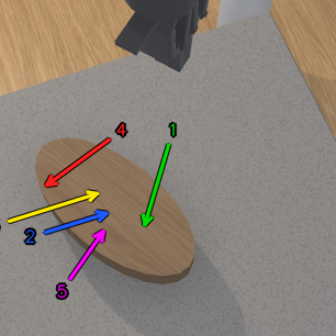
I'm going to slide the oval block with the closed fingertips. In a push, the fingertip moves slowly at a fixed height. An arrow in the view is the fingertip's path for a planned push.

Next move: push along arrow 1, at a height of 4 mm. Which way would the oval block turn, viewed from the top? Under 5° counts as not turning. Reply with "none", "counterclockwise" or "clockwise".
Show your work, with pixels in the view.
The push goes from (168, 144) to (144, 224).
In the view, it goes mostly down.
The center of mass is at (114, 209). Projected to the push's height, it's at (114, 214).
The push's line passes right of the center of mass.
Pushing down, right of the center of mass, turns it clockwise.
Answer: clockwise
